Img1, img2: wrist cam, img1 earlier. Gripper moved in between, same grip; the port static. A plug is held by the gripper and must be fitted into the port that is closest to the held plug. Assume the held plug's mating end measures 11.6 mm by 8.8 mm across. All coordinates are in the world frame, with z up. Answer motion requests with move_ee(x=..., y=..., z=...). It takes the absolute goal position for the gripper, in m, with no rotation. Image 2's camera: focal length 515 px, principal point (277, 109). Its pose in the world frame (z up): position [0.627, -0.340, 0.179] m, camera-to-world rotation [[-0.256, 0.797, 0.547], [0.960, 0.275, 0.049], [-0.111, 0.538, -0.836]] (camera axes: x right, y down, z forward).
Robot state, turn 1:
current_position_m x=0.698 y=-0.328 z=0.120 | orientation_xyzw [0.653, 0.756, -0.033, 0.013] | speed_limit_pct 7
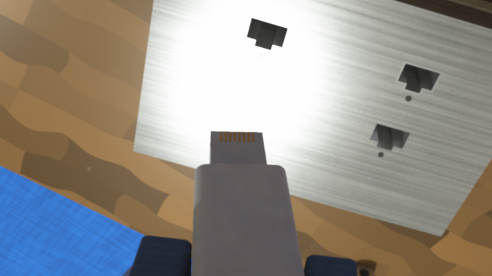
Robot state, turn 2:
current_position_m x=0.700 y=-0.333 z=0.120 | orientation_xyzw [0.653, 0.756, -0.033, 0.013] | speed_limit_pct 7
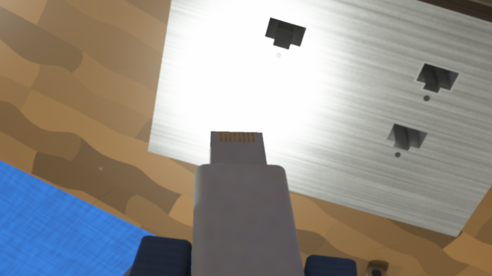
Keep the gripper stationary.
move_ee(x=0.700, y=-0.333, z=0.120)

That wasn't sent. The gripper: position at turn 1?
x=0.698 y=-0.328 z=0.120
